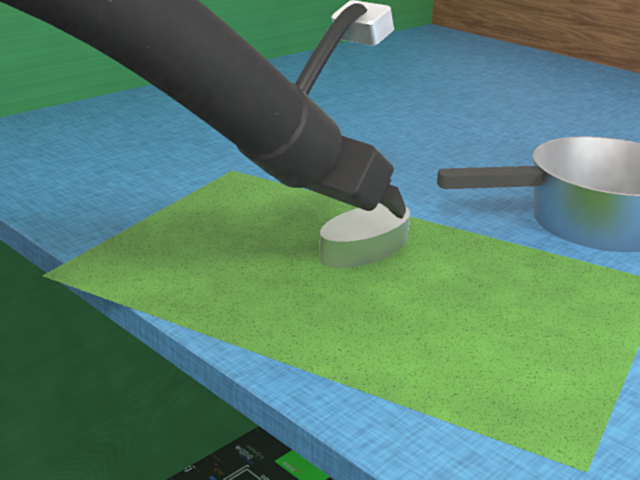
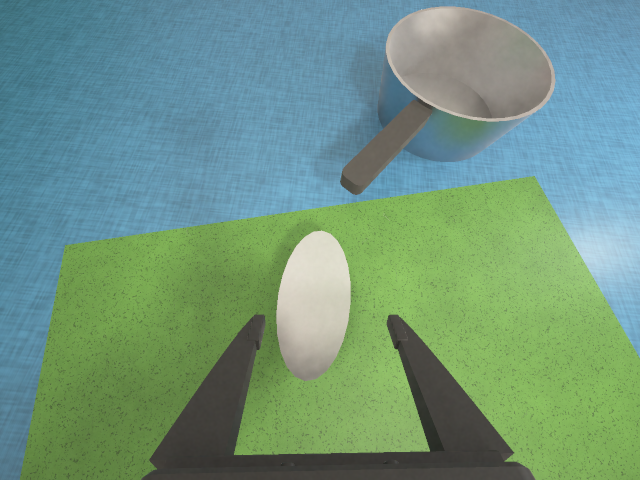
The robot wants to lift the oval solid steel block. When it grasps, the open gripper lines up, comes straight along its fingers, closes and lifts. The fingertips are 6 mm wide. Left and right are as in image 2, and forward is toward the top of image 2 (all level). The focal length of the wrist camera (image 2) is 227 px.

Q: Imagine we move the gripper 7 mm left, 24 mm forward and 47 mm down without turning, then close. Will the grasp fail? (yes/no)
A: no

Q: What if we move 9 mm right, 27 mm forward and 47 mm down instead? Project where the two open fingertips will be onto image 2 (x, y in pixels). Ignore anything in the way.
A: [287, 286] and [377, 287]
